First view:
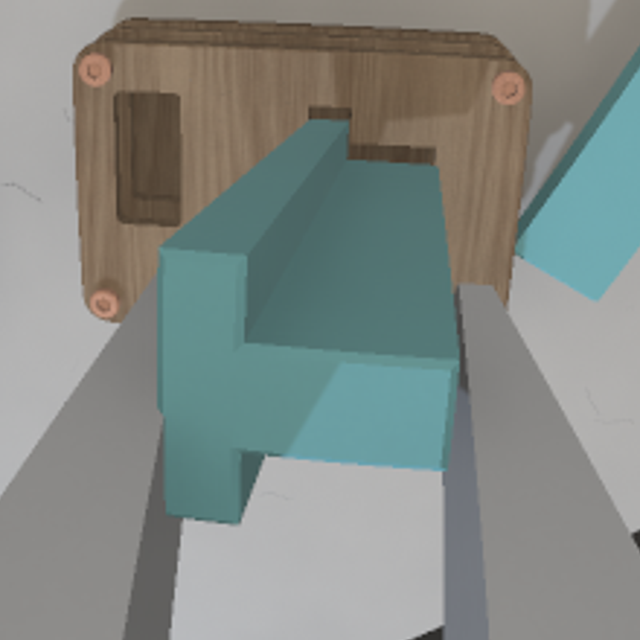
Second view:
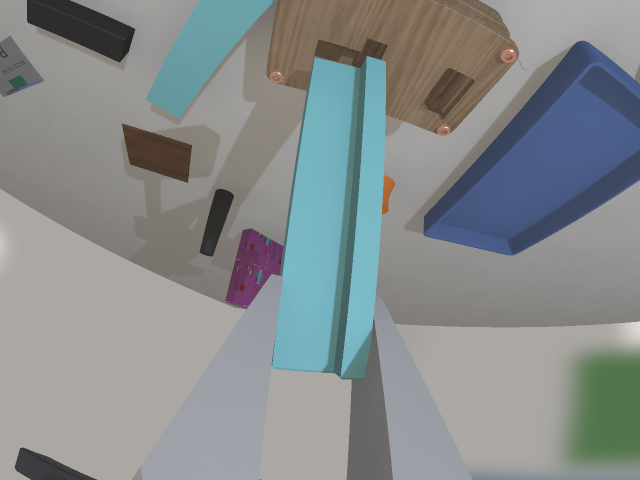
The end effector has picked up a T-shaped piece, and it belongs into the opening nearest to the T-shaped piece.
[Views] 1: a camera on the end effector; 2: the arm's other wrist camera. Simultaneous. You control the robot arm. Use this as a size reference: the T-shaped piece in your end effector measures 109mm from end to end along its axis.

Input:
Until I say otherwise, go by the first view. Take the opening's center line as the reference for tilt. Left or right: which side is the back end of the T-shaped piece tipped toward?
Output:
Left
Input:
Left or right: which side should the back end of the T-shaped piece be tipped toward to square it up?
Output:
Right
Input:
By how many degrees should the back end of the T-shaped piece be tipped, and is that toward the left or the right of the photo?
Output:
3.8°, toward the right.
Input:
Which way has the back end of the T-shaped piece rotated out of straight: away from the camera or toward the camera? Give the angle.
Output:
Toward the camera, 10.1°
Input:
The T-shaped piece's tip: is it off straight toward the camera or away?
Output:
Away, by 10.1°.
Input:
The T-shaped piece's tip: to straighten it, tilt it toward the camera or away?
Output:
Toward, by 10.1°.
